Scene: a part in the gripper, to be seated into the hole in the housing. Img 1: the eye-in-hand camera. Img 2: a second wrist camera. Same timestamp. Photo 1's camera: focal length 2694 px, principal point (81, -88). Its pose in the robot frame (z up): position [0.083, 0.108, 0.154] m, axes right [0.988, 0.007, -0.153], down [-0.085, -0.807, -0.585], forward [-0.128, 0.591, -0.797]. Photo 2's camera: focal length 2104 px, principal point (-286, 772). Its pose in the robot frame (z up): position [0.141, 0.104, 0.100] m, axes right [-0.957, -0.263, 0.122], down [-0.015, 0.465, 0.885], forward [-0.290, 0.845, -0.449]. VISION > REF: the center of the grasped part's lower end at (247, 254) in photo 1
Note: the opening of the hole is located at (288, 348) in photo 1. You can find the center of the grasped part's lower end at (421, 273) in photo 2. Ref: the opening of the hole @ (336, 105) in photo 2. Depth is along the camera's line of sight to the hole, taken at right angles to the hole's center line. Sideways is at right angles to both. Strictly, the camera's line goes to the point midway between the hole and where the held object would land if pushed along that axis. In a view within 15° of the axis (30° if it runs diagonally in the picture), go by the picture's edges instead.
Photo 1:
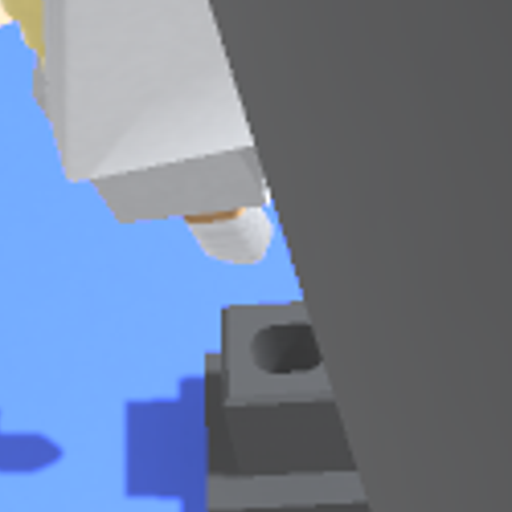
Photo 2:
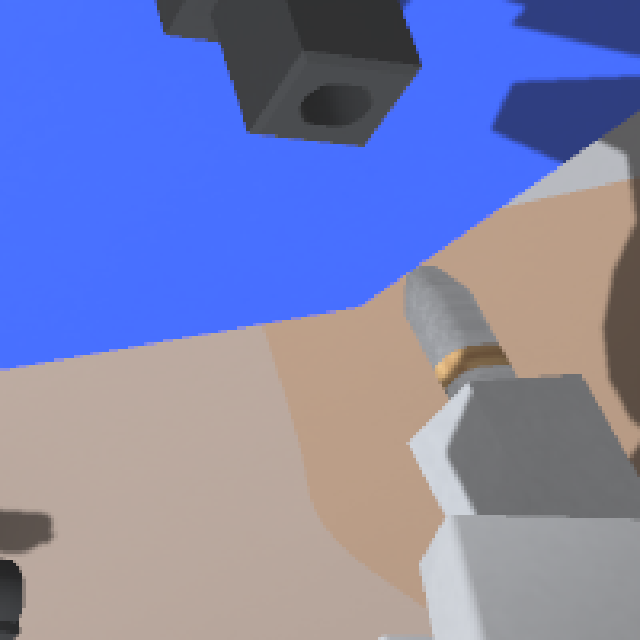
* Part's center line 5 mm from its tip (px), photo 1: (219, 207)
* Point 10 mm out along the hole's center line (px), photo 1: (271, 263)
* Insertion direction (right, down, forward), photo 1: [0.15, 0.58, 0.80]
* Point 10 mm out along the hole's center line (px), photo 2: (383, 242)
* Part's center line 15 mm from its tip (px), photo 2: (546, 506)
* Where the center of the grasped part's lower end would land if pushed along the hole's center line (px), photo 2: (359, 95)
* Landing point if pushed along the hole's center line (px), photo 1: (271, 363)
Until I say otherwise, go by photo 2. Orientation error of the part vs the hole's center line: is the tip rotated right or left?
Left
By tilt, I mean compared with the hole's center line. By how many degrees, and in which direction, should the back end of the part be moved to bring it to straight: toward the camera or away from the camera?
8°, toward the camera
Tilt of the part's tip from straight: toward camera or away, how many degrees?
Toward, 8°
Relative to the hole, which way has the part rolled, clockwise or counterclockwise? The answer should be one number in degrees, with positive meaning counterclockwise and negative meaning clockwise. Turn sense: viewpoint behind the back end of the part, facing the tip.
-3
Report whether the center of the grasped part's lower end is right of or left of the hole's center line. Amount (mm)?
Right, 1.3 mm
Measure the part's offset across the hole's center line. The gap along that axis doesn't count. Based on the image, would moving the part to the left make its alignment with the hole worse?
No
